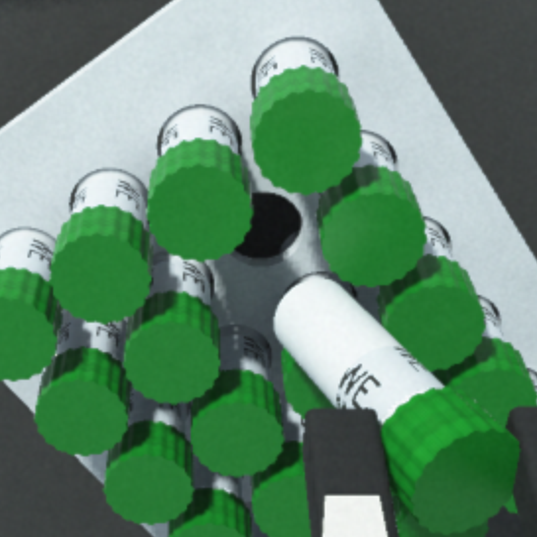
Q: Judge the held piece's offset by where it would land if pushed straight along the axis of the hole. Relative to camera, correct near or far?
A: Near
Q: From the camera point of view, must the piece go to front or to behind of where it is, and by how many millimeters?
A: To front, 1.6 mm
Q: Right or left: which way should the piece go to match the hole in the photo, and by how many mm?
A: Left, 5.9 mm
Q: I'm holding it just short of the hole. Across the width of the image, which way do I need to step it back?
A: To the left.
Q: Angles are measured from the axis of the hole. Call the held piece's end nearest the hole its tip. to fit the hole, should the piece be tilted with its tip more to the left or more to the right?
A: right
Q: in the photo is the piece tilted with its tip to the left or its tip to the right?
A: left
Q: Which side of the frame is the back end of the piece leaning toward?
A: Right
